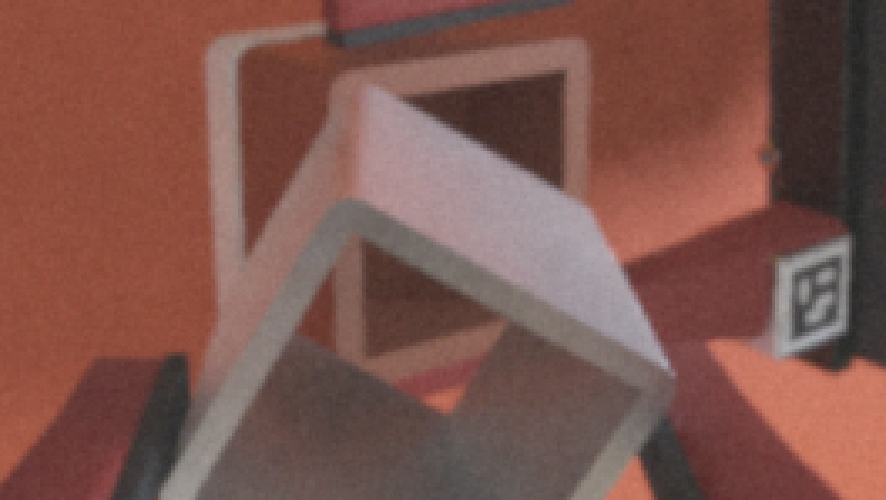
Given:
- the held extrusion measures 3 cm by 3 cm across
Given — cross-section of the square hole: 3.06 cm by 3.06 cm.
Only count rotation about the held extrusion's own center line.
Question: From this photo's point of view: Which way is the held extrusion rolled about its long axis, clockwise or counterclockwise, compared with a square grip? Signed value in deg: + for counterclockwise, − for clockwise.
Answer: -31.5
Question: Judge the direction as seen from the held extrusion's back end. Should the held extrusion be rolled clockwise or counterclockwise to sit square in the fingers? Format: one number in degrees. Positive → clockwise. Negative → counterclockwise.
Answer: -31.5
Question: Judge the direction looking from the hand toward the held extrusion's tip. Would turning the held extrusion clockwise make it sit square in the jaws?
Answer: No
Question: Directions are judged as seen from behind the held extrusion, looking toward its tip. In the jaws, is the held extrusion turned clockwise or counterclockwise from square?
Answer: Clockwise
